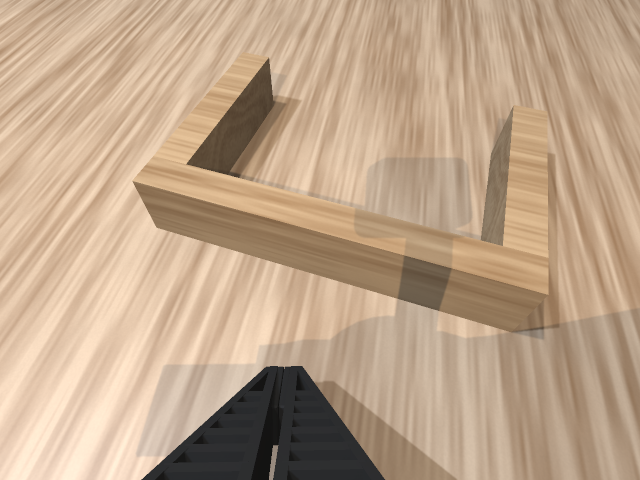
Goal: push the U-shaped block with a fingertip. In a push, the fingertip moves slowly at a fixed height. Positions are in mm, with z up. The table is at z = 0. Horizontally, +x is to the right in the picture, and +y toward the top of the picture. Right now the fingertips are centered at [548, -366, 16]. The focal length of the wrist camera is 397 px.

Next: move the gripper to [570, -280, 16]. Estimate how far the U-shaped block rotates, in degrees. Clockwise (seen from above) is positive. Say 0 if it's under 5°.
0

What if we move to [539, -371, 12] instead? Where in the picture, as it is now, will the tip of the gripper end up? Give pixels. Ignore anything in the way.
[258, 401]

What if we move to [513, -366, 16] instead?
[181, 382]

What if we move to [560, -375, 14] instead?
[317, 409]

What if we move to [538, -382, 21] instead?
[248, 427]
